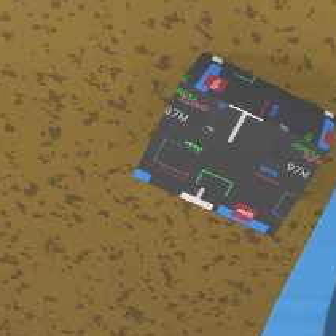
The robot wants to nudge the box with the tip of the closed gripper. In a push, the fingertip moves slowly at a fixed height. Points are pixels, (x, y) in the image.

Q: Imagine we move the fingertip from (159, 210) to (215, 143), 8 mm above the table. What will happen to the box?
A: It slides, and turns clockwise by about 10° (seen from above).
